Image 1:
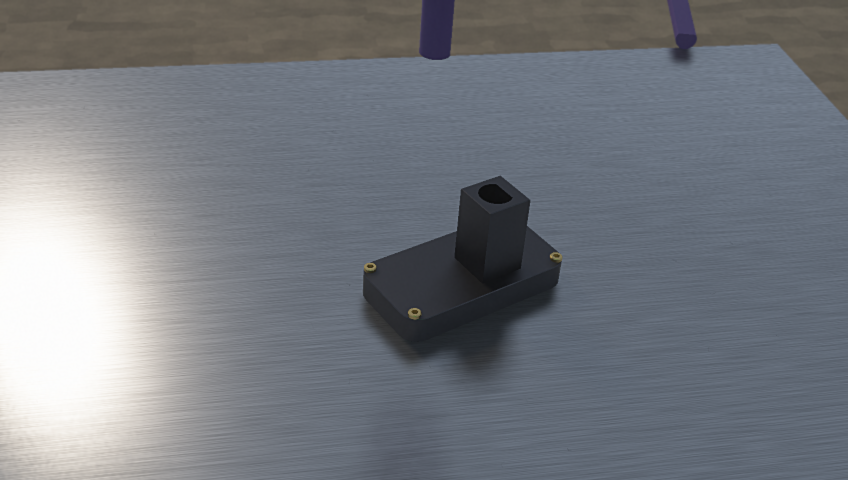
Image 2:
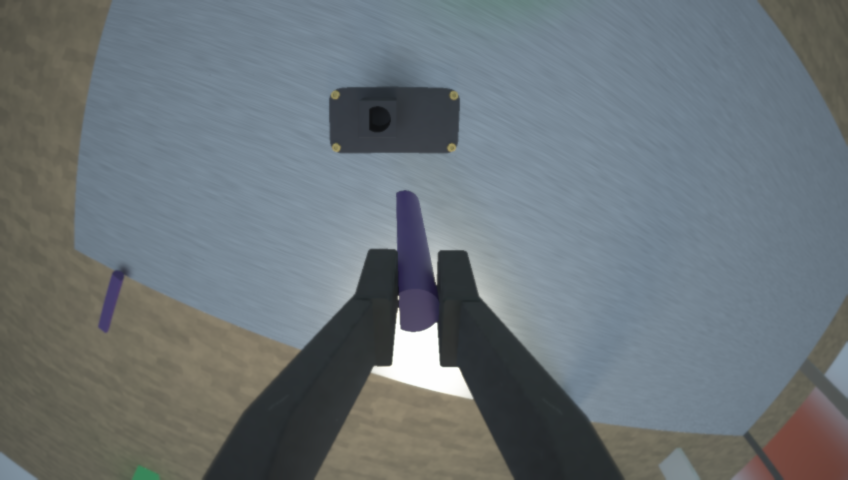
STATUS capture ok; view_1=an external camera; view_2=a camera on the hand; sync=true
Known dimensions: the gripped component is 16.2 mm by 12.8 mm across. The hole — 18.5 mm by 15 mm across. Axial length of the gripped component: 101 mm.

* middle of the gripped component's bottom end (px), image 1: (435, 52)
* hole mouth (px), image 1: (495, 193)
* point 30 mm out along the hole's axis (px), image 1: (501, 145)
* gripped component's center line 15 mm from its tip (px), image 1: (437, 25)
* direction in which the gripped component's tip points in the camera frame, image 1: [-0.06, 0.80, 0.60]
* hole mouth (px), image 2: (377, 119)
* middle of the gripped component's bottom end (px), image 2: (404, 204)
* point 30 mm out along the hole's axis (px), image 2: (375, 124)
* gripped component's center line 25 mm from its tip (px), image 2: (406, 221)
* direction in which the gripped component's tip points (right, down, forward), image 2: [-0.09, -0.41, 0.91]
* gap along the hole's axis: 69 mm
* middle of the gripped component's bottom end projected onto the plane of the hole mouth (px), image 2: (402, 173)
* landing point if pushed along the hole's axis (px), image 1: (426, 166)
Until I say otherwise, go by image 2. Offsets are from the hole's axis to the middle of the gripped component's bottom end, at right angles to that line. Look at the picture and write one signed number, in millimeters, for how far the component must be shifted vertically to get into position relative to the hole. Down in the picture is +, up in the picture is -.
-39 mm
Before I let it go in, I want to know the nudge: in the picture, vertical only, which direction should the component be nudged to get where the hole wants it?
Up
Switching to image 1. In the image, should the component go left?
No
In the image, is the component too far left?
Yes
